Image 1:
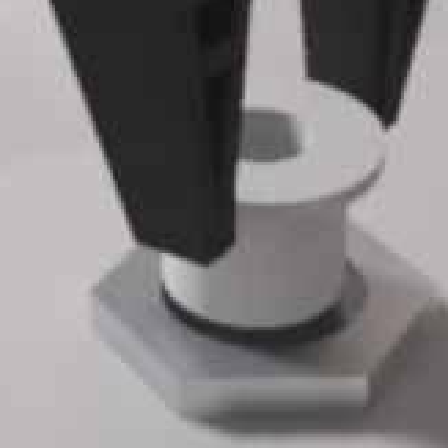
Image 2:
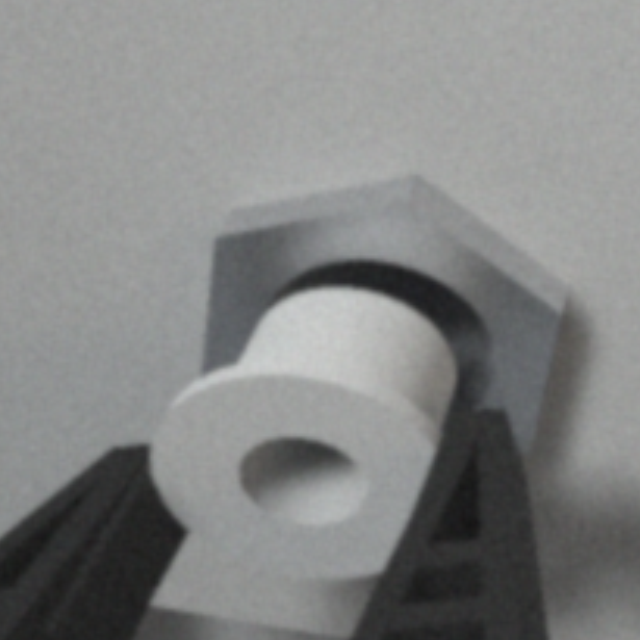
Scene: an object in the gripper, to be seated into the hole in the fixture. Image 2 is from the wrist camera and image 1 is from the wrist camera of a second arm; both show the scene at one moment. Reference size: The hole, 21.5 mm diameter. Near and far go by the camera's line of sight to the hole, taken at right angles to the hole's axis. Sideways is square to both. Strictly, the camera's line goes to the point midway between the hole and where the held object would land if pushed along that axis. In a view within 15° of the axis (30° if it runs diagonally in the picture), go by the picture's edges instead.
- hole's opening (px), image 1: (263, 287)
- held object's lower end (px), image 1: (253, 273)
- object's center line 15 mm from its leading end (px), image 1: (258, 148)
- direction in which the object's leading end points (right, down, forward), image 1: [-0.01, 0.88, 0.47]
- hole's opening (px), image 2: (380, 349)
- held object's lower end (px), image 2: (355, 364)
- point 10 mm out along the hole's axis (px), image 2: (352, 413)
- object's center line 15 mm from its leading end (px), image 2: (309, 469)
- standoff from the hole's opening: 2 mm
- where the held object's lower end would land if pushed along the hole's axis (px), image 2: (362, 348)
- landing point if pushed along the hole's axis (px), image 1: (252, 294)
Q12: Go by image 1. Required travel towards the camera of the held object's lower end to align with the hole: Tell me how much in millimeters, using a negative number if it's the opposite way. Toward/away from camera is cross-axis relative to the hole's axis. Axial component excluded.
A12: -1
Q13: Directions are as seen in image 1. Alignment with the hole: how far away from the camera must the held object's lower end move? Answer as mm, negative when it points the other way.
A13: +1
